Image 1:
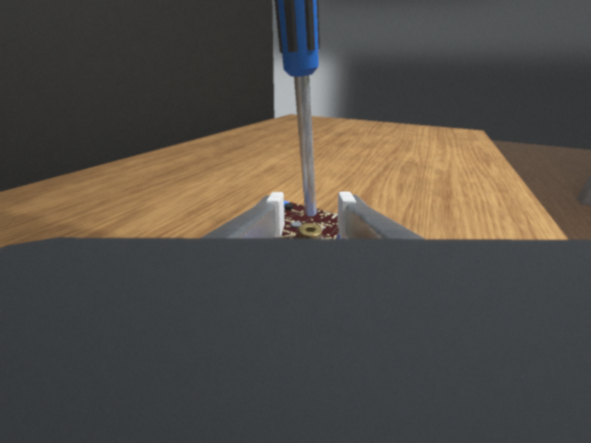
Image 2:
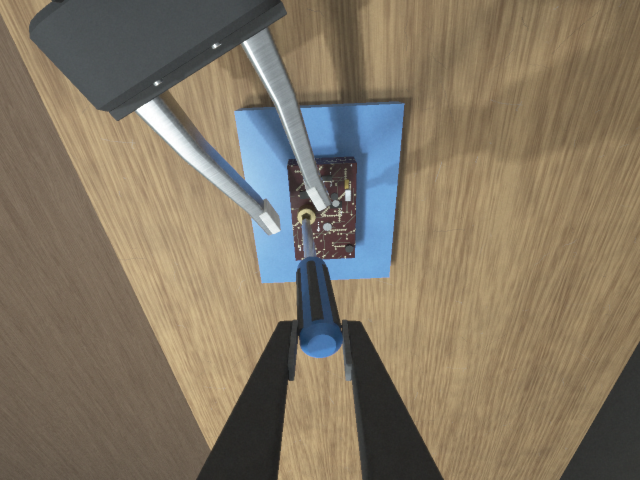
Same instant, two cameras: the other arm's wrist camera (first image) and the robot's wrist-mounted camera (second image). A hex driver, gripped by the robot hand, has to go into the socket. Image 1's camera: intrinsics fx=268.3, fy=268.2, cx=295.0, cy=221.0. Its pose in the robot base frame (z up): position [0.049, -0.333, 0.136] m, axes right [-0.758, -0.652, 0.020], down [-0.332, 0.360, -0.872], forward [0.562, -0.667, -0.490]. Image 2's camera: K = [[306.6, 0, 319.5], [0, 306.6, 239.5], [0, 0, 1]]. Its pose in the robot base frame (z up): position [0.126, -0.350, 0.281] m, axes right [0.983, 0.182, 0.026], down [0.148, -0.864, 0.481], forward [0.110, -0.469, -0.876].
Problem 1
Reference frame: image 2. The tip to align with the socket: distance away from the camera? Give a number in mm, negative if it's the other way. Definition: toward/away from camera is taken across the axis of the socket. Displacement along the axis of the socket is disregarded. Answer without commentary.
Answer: +0.8
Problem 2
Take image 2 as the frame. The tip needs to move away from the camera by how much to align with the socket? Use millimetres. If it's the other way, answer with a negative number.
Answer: +0.8
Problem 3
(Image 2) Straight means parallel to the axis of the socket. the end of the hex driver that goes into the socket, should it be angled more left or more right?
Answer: right
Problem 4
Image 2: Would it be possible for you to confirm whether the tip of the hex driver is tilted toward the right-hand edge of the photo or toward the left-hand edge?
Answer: It is tilted toward the left-hand edge.
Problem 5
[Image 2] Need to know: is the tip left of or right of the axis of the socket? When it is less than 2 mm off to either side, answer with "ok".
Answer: ok
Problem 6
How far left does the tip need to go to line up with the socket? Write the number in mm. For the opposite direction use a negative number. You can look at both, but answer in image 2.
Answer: -0.3
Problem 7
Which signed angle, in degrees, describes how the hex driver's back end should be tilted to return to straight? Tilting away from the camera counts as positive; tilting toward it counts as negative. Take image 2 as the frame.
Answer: +7°
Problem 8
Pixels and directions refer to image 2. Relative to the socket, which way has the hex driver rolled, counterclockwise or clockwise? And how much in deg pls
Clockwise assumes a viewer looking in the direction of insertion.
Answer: Unclear from this view: probably between 22 degrees clockwise and 7 degrees counterclockwise. I'd look again from closer, or from another side.
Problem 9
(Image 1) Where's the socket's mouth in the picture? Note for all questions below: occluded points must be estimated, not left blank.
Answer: (310, 228)
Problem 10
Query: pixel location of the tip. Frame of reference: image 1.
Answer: (310, 213)
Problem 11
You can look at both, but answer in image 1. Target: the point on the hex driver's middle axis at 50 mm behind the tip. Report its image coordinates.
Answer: (305, 135)
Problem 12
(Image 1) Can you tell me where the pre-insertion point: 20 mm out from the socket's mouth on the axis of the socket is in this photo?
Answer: (311, 201)
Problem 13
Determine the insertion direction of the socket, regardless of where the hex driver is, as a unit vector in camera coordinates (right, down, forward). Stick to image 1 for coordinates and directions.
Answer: [-0.02, 0.87, 0.49]
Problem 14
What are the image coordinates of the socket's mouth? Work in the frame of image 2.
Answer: (306, 217)
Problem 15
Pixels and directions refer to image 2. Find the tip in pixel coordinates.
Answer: (306, 222)
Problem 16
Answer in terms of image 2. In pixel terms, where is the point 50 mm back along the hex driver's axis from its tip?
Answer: (309, 247)
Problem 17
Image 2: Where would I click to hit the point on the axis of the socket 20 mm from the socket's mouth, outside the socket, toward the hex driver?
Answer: (306, 228)
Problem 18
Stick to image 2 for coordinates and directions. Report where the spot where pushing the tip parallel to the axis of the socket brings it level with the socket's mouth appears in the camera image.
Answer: (306, 216)
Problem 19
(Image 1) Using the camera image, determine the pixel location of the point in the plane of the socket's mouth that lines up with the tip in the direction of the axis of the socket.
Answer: (310, 229)
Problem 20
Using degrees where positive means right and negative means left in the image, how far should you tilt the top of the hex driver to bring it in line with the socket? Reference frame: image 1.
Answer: 6°
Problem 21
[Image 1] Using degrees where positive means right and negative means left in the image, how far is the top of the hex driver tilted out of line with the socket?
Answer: -6°
